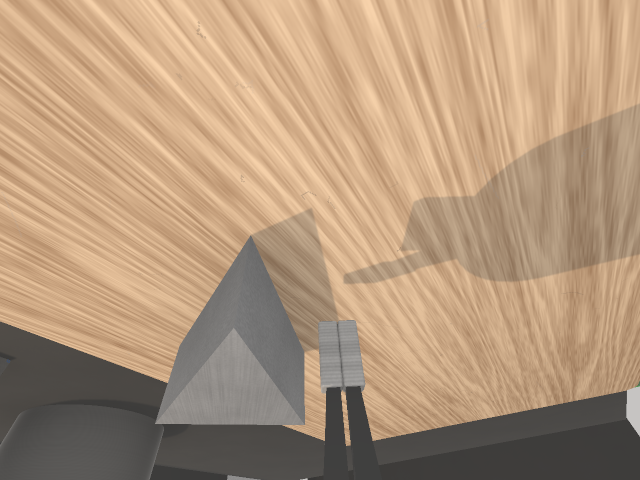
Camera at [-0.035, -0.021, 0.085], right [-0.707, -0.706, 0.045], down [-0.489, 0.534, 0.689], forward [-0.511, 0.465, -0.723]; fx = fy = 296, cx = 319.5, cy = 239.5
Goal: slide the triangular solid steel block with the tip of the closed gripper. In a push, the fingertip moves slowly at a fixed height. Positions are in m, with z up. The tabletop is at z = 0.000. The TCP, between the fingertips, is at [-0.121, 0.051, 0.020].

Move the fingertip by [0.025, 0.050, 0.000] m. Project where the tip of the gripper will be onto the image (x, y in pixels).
[219, 349]

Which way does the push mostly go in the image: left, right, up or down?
left

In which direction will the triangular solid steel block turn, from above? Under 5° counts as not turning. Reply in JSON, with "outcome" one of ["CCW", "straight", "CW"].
{"outcome": "CCW"}

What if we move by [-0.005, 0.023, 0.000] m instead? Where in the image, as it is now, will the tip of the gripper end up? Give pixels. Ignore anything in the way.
[307, 348]

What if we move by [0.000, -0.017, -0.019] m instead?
[360, 270]
